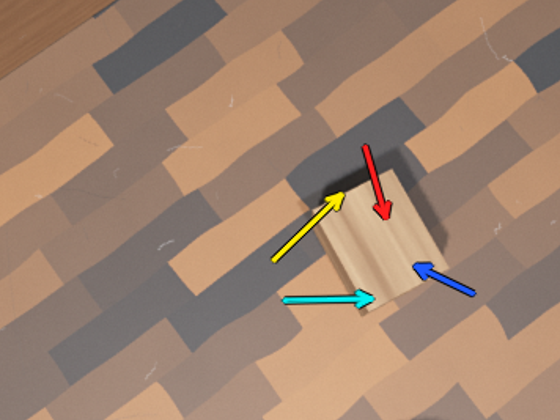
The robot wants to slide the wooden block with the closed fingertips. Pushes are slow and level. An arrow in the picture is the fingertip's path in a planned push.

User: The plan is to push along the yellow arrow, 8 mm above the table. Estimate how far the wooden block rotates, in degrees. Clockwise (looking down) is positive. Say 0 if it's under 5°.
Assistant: 54
